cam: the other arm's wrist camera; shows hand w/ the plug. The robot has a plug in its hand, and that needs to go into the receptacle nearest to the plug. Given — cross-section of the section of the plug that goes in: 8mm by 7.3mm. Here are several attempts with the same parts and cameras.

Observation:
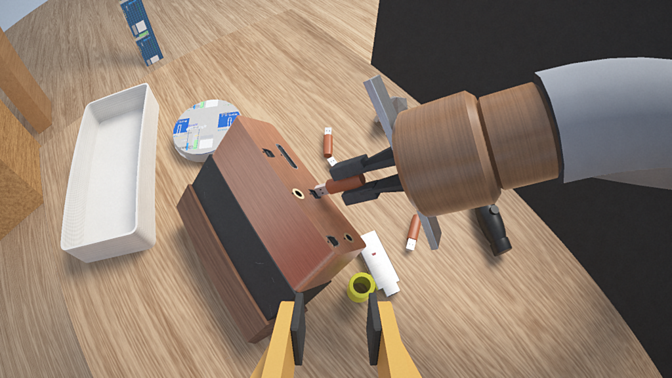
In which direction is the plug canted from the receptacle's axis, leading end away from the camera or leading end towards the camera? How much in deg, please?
Away, 17 degrees

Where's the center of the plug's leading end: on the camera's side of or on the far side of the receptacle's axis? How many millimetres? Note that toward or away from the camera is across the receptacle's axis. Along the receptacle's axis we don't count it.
Far side, 2.6 mm

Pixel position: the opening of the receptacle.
[315, 194]

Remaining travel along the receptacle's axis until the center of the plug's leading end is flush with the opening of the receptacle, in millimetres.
2.8 mm

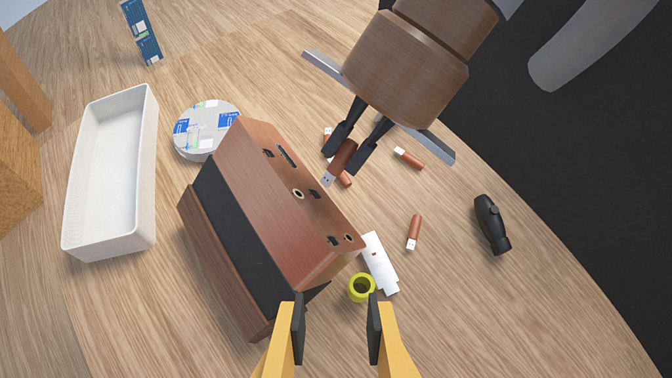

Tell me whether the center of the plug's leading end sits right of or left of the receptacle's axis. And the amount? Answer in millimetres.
Right, 1.0 mm

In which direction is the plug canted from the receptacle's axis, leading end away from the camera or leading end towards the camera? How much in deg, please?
Towards, 2 degrees

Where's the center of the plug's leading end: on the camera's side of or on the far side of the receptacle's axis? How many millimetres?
Far side, 2.0 mm

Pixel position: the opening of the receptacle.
[315, 194]

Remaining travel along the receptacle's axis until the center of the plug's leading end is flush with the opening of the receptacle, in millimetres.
11.1 mm
